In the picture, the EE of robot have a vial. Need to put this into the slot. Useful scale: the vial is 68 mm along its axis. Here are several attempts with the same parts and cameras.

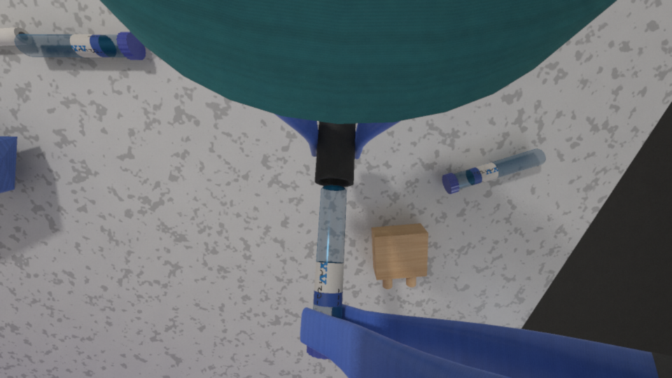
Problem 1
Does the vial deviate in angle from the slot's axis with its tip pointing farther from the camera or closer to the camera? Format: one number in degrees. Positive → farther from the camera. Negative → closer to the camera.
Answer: 0

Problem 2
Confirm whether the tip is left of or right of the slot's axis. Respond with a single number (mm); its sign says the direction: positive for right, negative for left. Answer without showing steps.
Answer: 0.0

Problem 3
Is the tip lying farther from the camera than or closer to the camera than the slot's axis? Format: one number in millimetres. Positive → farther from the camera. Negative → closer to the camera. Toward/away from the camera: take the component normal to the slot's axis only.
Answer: 0.0

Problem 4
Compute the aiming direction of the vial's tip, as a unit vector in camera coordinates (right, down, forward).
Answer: [0.05, -0.97, 0.24]

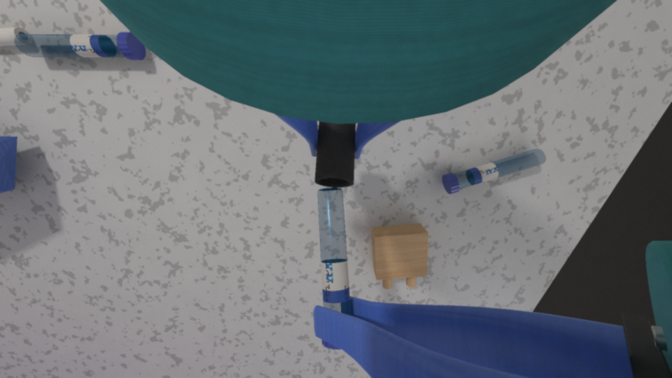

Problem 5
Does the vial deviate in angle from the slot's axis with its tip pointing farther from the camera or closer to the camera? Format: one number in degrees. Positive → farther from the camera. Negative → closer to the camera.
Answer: -6

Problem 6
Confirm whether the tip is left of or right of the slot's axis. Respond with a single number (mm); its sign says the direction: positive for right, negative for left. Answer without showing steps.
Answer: -1.9

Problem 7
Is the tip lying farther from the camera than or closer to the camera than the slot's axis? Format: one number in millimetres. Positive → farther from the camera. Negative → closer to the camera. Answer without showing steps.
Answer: 2.8

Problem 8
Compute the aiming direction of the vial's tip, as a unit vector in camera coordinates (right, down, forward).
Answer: [-0.06, -0.99, 0.13]

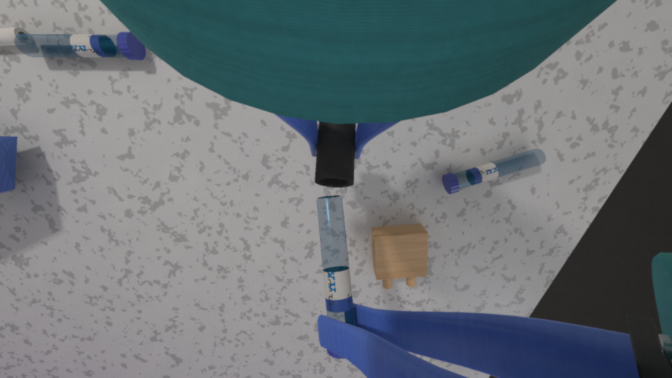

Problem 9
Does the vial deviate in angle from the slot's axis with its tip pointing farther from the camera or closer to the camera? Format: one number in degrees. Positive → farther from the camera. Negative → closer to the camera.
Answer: -7

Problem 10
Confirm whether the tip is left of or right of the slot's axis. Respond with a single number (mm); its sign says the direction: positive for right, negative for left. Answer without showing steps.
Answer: -2.1

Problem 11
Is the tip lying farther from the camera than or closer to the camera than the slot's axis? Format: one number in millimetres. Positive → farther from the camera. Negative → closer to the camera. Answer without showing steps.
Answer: 2.2

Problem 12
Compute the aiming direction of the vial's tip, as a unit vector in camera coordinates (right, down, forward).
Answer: [-0.10, -0.99, 0.12]

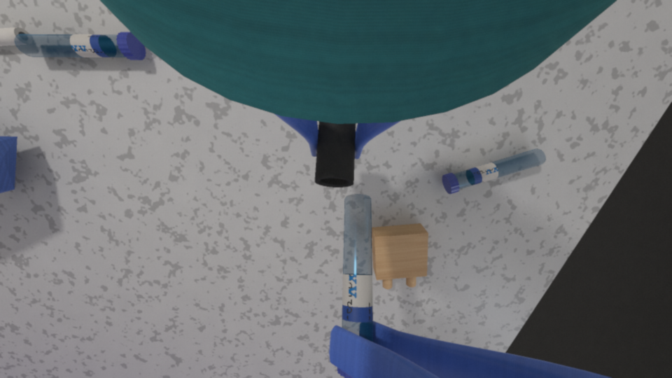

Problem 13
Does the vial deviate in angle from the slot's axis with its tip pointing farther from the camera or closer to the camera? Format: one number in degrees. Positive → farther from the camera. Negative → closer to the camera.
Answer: 4

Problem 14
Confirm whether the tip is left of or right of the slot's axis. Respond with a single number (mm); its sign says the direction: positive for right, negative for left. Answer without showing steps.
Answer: 11.4

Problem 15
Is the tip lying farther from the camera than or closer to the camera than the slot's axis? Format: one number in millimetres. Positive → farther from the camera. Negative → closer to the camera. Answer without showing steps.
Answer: -1.3

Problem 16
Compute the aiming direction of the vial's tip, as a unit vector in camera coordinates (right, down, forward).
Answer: [0.03, -0.95, 0.30]

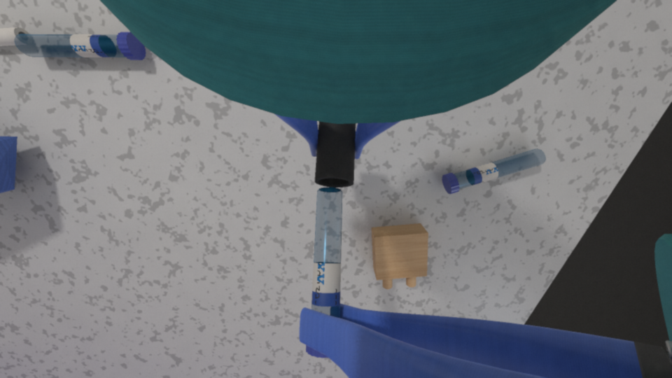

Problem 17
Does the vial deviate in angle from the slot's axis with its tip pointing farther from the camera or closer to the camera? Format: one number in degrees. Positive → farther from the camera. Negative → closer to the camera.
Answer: 0

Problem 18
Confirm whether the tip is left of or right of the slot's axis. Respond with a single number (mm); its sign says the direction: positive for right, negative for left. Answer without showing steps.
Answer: -1.9

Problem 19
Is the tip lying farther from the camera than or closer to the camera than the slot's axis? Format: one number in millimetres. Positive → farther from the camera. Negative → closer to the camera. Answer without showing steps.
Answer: 2.3

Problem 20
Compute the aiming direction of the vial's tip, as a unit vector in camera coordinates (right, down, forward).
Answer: [0.03, -0.97, 0.24]

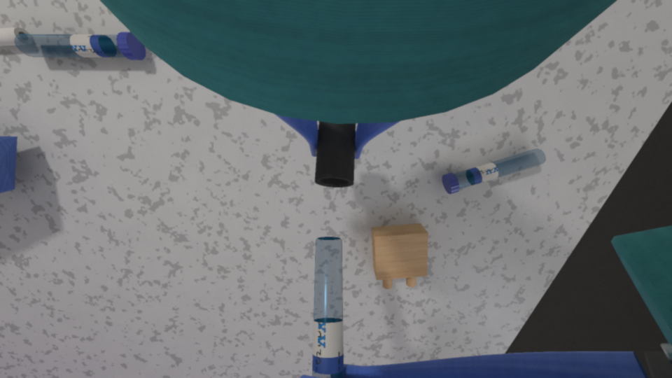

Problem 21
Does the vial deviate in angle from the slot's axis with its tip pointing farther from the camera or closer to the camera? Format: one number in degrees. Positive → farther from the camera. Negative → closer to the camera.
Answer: 6

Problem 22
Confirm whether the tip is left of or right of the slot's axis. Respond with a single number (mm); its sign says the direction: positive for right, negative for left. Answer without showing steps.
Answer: -1.1

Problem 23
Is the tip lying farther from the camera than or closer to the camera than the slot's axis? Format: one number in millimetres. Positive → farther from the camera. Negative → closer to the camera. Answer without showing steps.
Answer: 3.0

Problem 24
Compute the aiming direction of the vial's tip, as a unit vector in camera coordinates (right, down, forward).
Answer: [0.00, -0.94, 0.34]

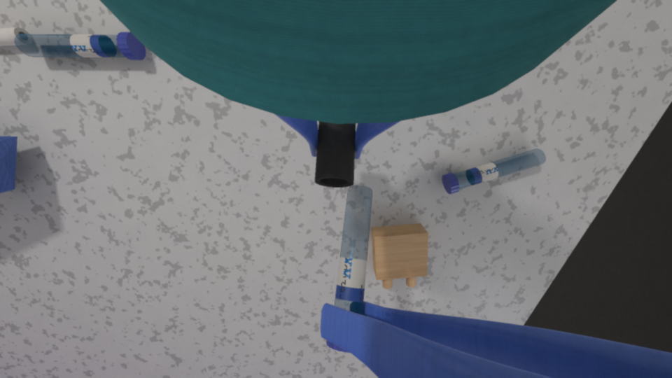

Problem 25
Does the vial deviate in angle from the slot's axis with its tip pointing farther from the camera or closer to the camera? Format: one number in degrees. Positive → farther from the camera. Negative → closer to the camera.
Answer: 4

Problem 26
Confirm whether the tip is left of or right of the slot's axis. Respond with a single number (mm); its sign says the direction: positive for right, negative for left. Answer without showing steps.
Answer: 12.8

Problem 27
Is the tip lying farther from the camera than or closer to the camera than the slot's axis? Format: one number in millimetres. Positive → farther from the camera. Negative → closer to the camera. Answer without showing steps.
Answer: 5.6

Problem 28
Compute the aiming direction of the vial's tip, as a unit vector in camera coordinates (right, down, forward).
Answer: [0.13, -0.95, 0.30]

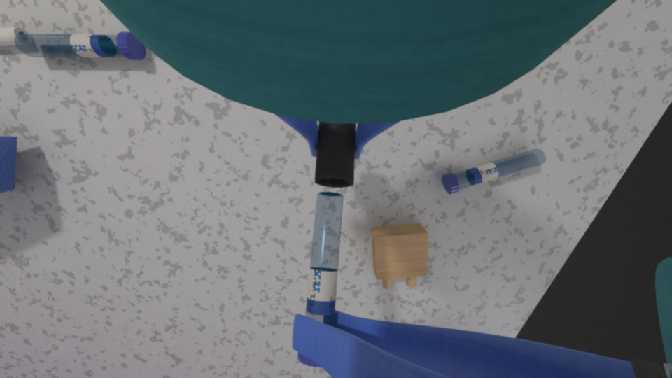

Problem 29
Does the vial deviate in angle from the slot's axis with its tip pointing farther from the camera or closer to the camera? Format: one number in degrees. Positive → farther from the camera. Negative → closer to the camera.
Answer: -2

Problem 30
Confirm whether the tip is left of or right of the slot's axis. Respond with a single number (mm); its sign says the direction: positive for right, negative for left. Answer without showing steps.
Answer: -1.4

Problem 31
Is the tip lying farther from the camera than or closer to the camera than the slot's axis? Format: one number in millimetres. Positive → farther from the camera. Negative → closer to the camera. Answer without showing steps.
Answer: -0.9

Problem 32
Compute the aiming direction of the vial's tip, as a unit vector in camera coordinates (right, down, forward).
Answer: [0.08, -0.98, 0.20]
